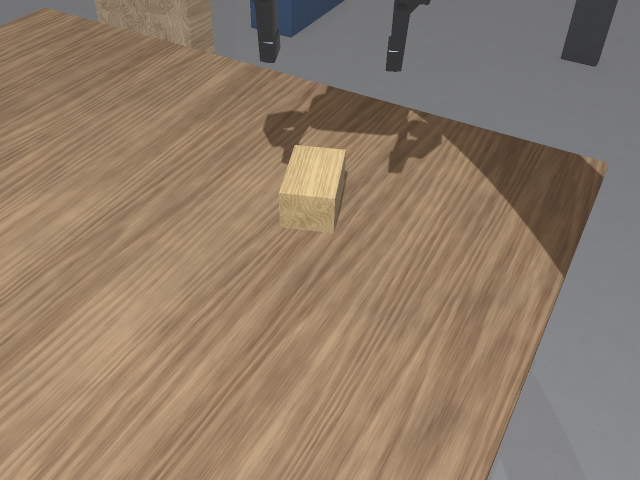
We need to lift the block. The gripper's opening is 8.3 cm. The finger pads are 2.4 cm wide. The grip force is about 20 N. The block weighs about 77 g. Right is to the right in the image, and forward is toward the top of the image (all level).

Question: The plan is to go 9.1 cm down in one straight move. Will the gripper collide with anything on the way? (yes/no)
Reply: no
